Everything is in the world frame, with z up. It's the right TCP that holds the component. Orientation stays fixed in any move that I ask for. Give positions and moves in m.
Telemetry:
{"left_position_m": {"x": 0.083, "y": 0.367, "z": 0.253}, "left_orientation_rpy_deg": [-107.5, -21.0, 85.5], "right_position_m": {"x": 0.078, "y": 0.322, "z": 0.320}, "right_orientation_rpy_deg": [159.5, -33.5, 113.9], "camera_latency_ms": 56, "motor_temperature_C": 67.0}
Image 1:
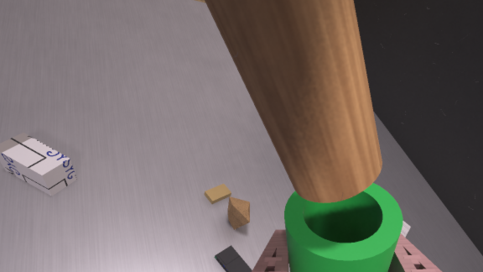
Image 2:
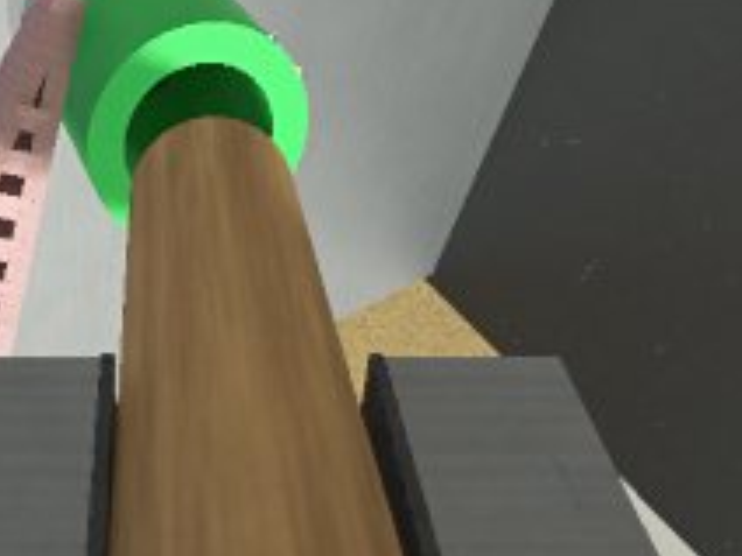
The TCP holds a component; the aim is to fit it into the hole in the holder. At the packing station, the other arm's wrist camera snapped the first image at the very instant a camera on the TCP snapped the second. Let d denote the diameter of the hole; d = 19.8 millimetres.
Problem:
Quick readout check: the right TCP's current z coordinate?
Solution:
0.320

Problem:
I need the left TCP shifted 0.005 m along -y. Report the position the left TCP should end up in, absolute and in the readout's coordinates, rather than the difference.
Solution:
{"x": 0.083, "y": 0.362, "z": 0.253}
